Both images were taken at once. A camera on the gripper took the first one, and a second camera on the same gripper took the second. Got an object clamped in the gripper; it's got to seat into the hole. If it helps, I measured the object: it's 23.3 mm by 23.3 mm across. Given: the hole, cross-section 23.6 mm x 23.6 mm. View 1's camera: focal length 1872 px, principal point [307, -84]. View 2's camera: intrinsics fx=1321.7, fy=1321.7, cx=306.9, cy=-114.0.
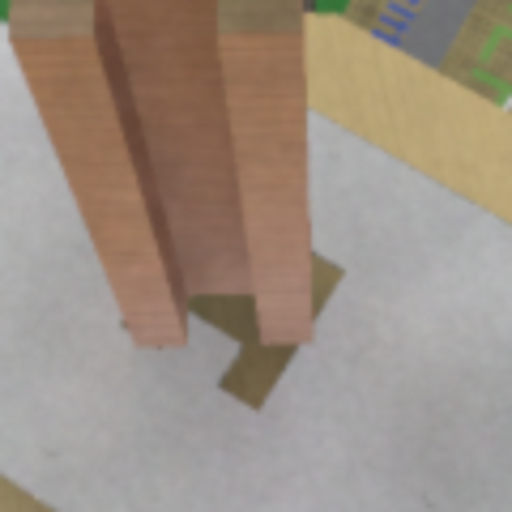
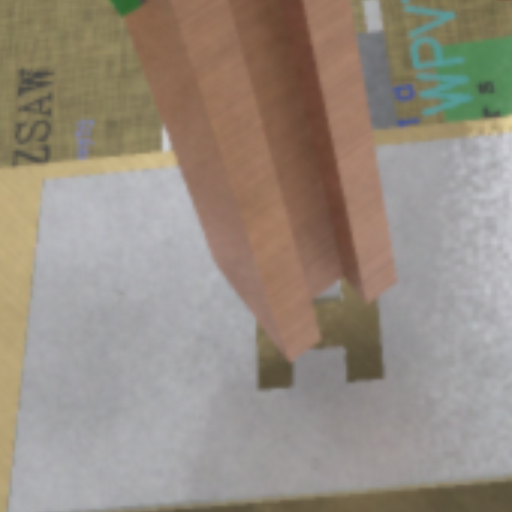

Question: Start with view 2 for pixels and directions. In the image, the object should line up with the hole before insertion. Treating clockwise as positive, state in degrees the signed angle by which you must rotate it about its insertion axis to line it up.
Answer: +33°
